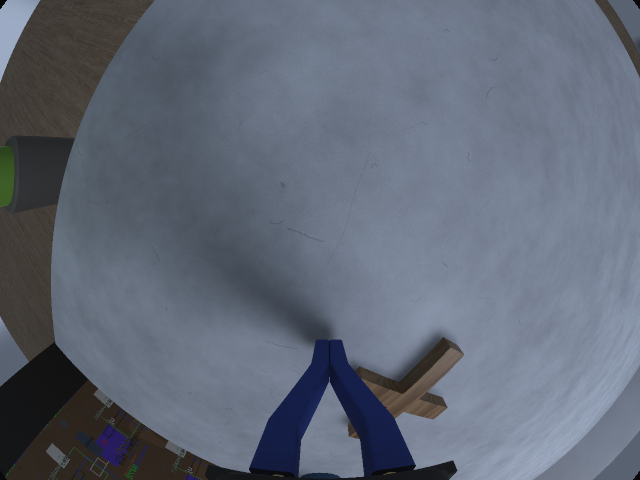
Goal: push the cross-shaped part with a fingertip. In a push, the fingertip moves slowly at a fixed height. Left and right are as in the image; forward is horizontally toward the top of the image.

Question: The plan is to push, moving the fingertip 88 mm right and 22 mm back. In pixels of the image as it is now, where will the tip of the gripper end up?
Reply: (449, 363)

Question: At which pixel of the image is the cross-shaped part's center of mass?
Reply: (401, 397)

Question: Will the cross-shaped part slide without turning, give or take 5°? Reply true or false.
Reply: false
